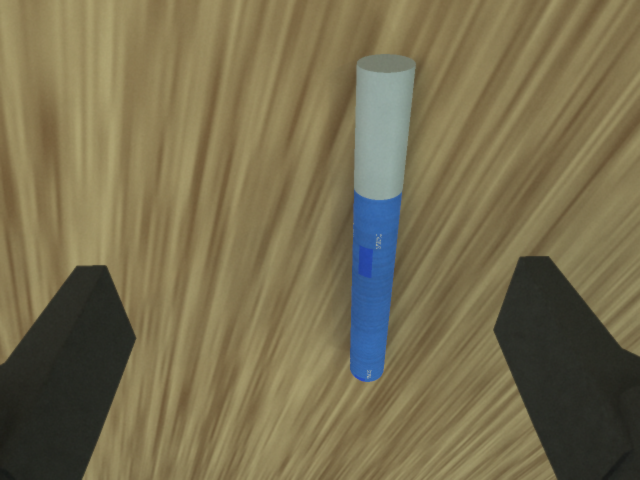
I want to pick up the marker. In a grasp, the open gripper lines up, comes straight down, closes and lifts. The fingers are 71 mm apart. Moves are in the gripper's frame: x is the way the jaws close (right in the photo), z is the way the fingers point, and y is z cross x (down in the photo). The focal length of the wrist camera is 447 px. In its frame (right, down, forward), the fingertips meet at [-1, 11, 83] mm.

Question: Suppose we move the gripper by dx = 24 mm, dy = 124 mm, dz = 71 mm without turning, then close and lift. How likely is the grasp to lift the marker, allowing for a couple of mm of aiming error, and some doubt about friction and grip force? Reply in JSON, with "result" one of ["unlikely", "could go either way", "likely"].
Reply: {"result": "likely"}

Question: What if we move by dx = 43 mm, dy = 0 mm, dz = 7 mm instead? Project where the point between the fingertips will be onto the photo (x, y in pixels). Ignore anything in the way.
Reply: [531, 271]

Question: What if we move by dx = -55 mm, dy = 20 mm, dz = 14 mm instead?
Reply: [83, 321]

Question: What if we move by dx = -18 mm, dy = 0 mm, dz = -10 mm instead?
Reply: [210, 348]

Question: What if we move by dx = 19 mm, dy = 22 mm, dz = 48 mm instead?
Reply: [375, 231]

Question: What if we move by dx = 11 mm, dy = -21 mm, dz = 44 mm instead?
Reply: [359, 99]

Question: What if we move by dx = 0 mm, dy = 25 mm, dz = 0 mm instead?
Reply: [316, 379]
